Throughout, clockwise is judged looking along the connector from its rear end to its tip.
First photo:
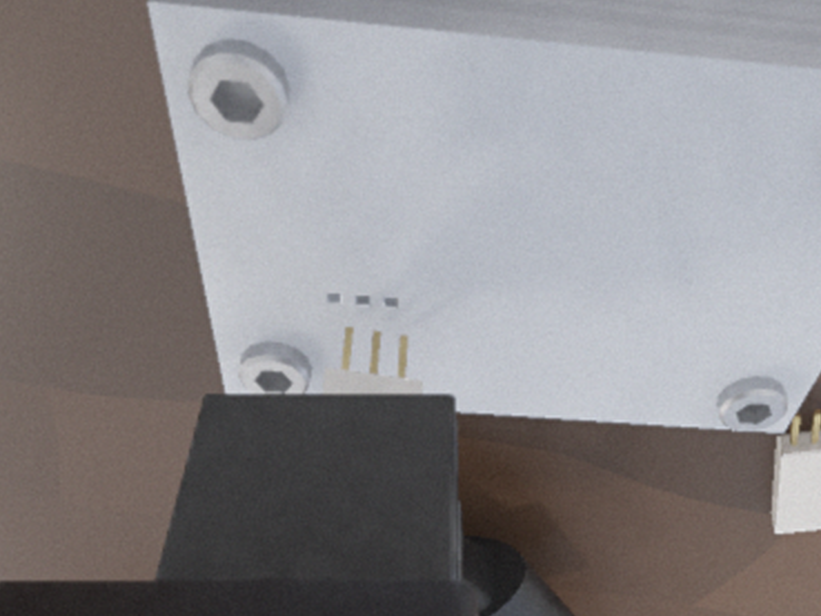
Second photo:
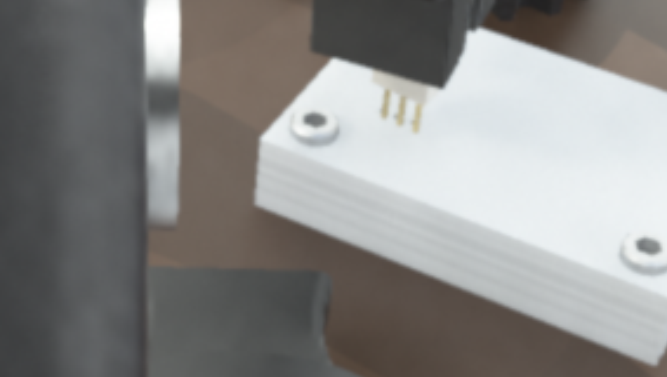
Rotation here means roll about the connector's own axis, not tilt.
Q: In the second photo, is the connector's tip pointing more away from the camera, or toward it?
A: away
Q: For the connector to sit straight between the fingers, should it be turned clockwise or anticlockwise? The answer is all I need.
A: anticlockwise
